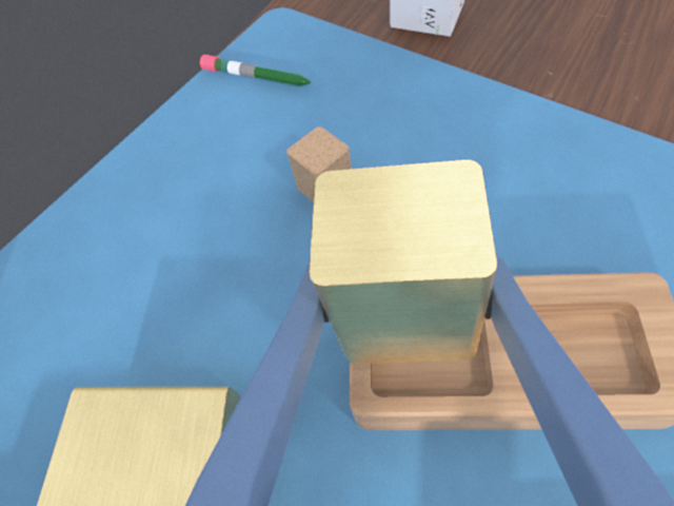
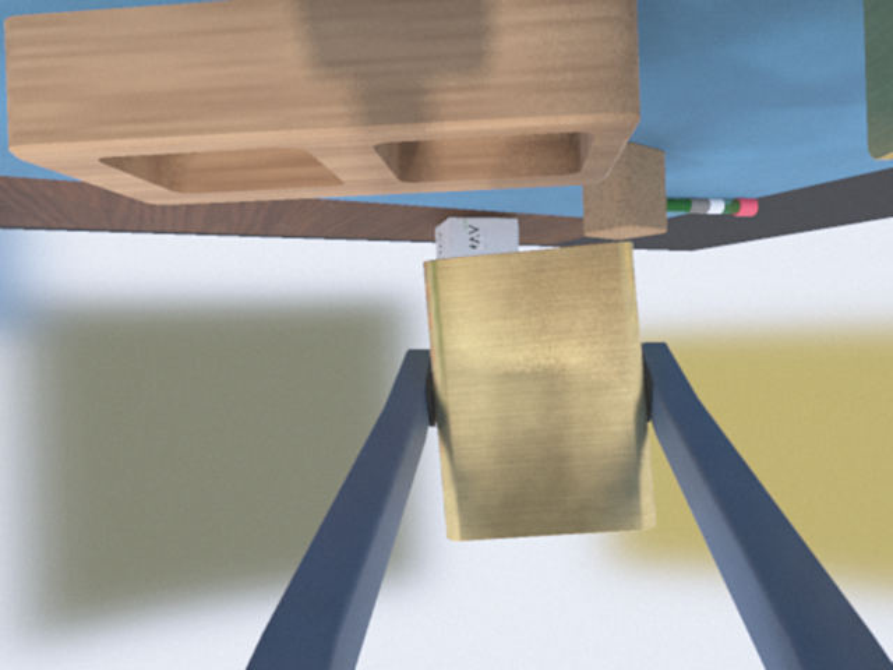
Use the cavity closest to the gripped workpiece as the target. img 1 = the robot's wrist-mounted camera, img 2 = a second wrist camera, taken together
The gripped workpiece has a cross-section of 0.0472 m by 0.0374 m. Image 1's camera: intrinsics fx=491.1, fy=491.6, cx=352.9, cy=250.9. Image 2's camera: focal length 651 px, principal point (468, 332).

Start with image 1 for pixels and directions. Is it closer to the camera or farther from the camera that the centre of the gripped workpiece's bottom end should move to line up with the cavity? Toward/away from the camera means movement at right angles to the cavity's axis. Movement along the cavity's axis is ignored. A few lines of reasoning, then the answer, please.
Image 1: leading end at (407, 313), cavity at (429, 349)
Image 2: leading end at (525, 258), cavity at (486, 160)
Let g be the gap along the axis, d the offset away from image 1's camera, and s the offset to the right in image 1
s ≈ -9.5 mm
In image 1 it looks 11.5 mm out along the axis: 0.33 g + 0.94 d + 0.07 s = 11.5
In image 2 it looks 23.9 mm out along the axis: 0.97 g + 0.25 d - 0.03 s = 23.9
Solving: g = 23.1 mm, d = 4.8 mm
Answer: closer
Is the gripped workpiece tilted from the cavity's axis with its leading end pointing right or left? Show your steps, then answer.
Leading end at (407, 313)
50 mm back along its center line: (401, 244)
If it were straight, that would be at (410, 245)
The difference has a component of 9.6 px left
At about 3.47 px/mm, that's 9.6 / 3.47 = 2.8 mm
Its back end leans asin(2.8 / 50) = 3° that way, so its leading end points right
Answer: right
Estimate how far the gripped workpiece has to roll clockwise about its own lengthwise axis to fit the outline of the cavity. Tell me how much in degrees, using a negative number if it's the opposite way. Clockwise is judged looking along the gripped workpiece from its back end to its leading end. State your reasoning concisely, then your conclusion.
Across its leading end, its midline runs from (345, 316) to (471, 311)
Matched to the cavity, that would run from (345, 316) to (471, 311)
So it's rolled about 0°
Answer: 0
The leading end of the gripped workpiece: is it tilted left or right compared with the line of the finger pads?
right
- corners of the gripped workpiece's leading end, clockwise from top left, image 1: (346, 273), (466, 266), (477, 360), (344, 364)
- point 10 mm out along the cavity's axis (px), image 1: (430, 341)
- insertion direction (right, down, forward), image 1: [0.08, 0.50, 0.86]
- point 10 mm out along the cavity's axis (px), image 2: (487, 202)
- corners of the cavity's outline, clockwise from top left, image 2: (369, 143), (597, 130), (579, 174), (400, 183)
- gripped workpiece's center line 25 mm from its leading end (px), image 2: (533, 359)
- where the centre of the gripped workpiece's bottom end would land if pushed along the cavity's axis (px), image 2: (522, 165)
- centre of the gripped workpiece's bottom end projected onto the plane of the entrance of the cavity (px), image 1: (406, 335)
